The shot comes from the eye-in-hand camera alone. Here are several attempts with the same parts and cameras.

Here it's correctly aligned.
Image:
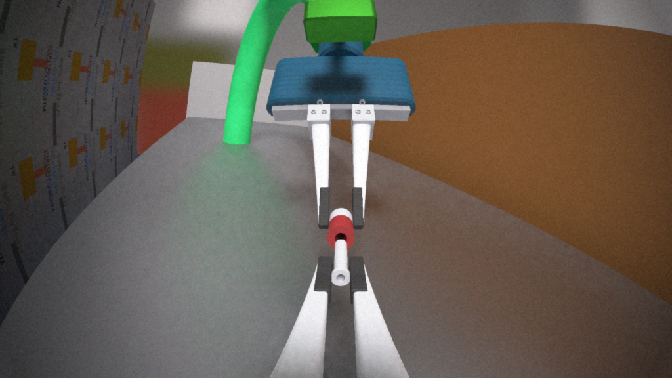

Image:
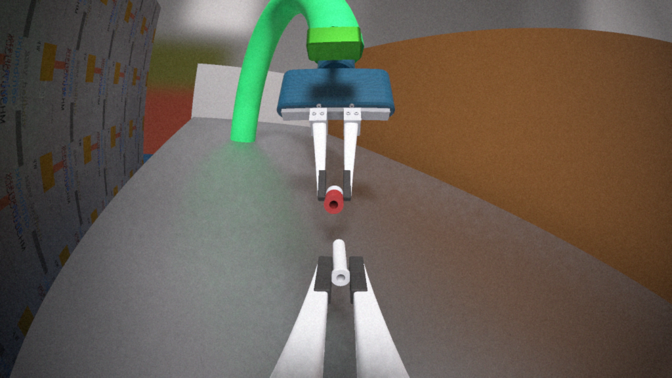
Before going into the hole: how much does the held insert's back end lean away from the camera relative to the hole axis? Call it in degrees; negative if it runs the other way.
0
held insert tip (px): (338, 244)
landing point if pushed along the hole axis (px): (339, 205)

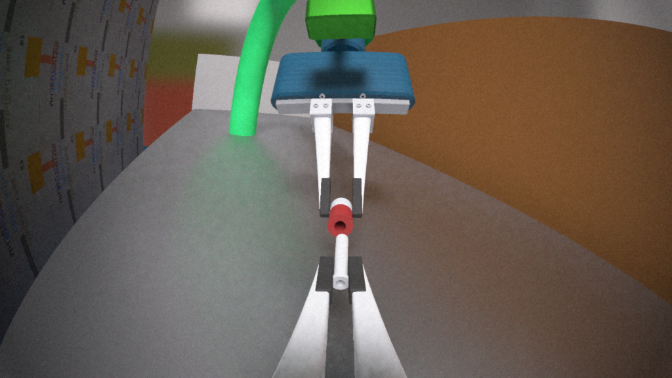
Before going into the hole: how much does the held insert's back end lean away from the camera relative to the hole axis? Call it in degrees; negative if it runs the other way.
10
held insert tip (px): (342, 238)
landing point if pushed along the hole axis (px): (342, 223)

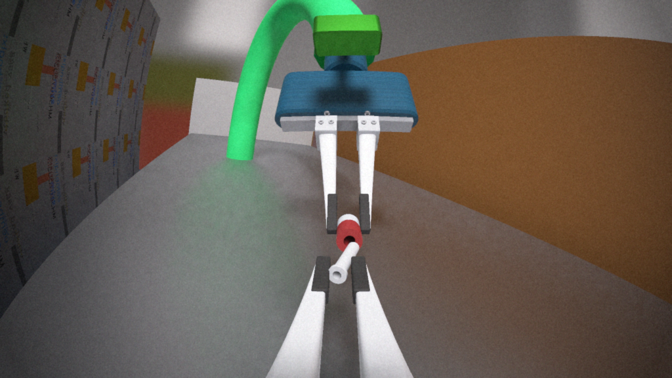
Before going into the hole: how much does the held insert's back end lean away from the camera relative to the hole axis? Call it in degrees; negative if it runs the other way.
-2
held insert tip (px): (353, 247)
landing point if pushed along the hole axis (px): (352, 239)

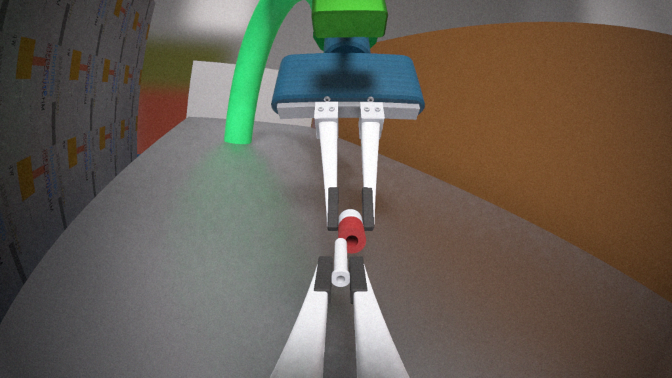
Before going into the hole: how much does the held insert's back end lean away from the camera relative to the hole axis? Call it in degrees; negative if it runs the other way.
3
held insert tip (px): (340, 243)
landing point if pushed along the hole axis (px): (340, 242)

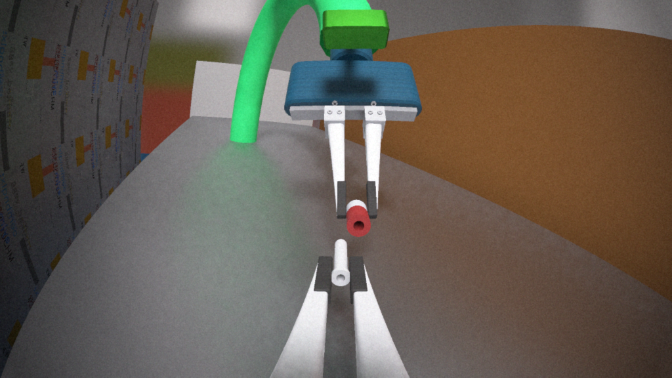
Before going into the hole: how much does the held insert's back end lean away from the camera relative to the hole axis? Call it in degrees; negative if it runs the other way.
0
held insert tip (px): (340, 244)
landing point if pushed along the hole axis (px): (341, 225)
